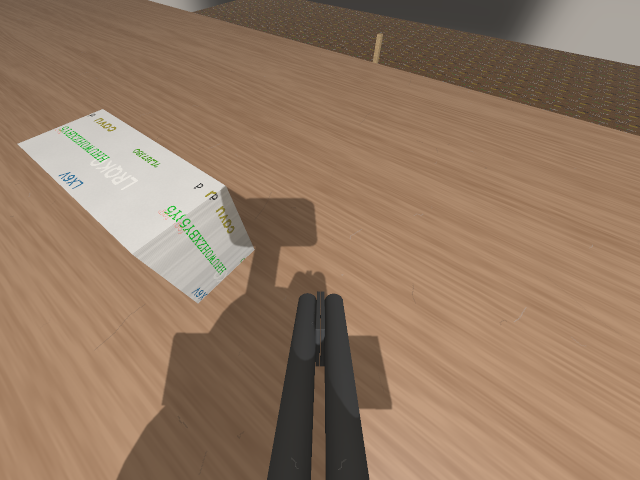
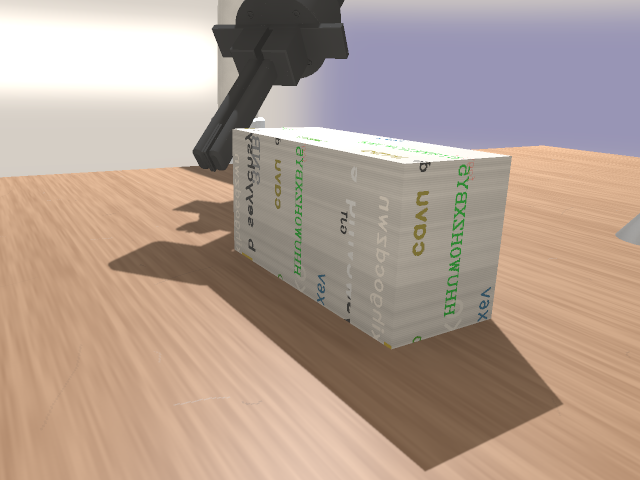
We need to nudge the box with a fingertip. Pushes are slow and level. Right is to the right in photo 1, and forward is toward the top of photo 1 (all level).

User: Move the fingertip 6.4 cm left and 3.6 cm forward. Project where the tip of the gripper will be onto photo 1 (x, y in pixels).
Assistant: [198, 238]

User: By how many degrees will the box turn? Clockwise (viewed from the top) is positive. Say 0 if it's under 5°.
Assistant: 0
